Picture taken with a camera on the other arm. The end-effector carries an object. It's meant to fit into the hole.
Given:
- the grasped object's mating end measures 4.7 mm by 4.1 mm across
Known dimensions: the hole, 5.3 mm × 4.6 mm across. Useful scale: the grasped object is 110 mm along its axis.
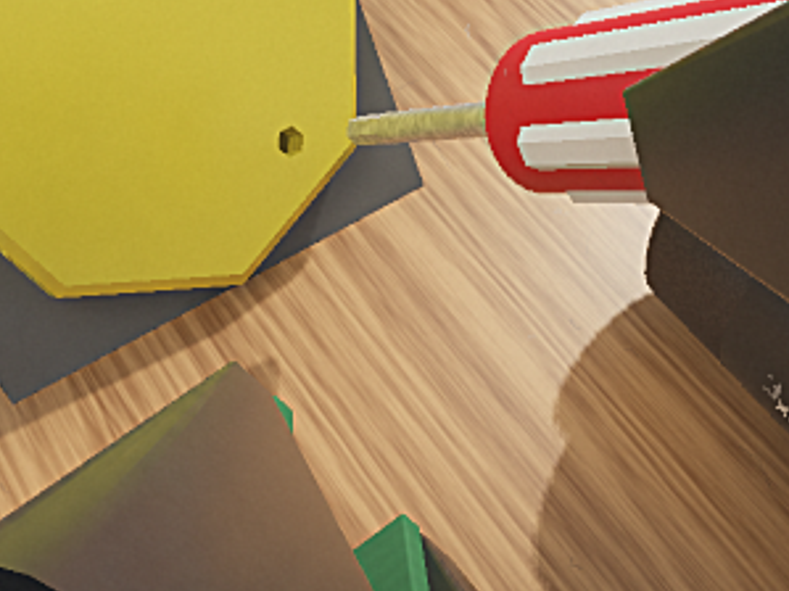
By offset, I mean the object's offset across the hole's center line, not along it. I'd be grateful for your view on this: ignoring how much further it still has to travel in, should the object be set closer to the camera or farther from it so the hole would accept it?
closer
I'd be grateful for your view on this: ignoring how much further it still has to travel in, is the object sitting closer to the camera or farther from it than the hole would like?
farther
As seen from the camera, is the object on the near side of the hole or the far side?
far
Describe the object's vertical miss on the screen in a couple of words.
Too far up
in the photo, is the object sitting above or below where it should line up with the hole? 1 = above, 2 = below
1
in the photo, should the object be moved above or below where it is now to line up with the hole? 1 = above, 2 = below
2
